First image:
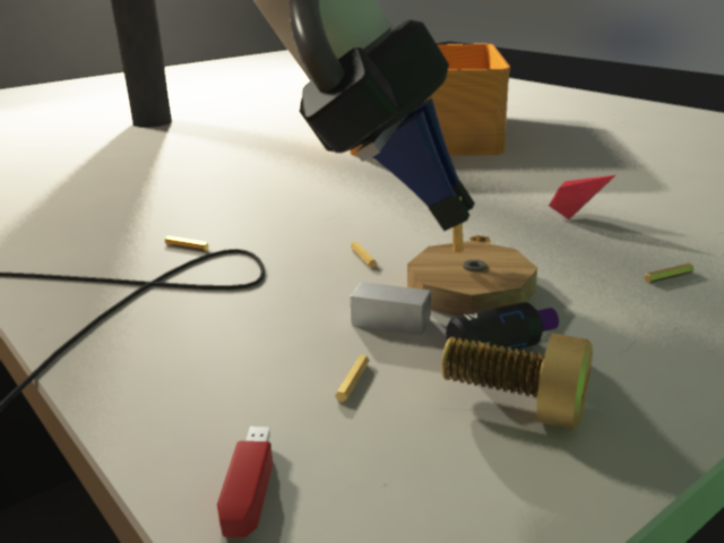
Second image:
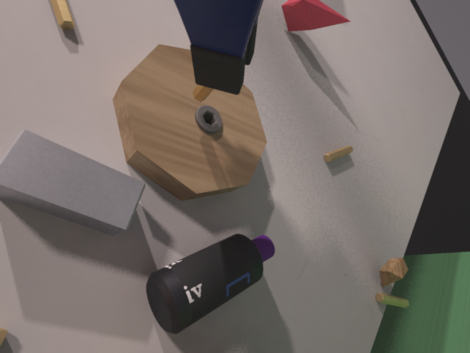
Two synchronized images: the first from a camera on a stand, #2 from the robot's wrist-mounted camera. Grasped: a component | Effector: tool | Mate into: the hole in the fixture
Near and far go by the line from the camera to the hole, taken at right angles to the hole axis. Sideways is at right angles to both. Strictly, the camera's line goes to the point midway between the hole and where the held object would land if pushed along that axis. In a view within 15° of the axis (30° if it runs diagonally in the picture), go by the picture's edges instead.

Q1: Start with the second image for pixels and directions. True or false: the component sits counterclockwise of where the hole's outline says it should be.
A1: False.
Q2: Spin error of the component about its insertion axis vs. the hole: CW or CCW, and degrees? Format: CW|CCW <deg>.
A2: CW 11
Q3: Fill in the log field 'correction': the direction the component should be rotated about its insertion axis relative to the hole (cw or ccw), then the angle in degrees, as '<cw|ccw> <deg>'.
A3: ccw 11
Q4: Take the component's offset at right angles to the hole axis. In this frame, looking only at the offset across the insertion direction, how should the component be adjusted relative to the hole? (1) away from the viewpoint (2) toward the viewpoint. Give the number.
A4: 1
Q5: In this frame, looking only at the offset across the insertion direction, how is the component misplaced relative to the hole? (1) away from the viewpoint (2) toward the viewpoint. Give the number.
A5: 2
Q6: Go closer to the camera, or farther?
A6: Farther.
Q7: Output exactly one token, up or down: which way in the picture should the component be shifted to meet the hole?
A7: down
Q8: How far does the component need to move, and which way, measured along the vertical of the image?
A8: 10 mm toward the bottom
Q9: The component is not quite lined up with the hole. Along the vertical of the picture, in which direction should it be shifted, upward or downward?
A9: Downward
